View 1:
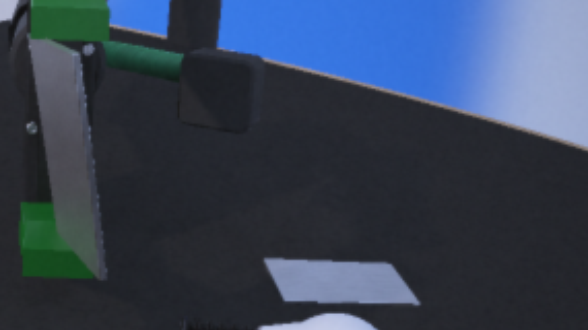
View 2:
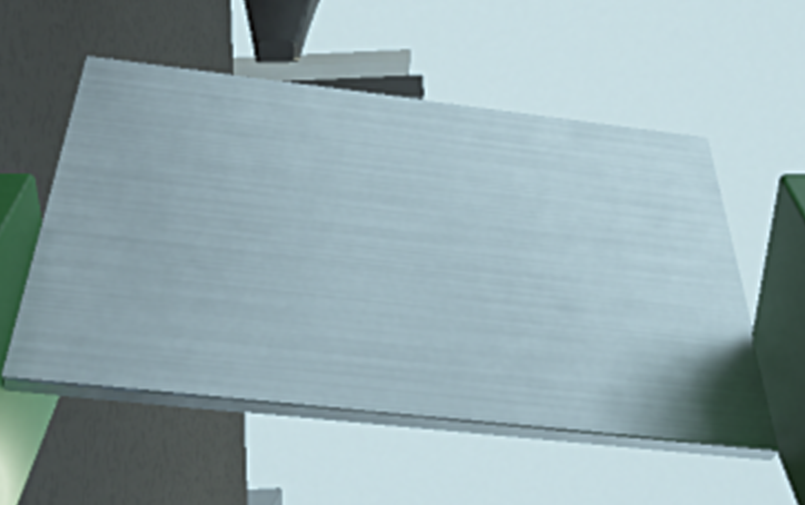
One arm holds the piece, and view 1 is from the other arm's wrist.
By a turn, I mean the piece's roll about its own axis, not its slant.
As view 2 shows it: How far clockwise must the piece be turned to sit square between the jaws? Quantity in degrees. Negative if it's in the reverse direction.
-11

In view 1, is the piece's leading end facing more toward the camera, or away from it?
Toward

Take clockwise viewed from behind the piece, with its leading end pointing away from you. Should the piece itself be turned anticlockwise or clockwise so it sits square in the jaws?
Anticlockwise

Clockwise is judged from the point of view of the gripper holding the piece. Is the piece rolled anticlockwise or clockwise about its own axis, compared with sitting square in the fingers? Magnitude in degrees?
11° clockwise

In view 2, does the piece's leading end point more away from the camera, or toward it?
Away

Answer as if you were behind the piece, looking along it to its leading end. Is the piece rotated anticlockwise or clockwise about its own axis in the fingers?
Clockwise
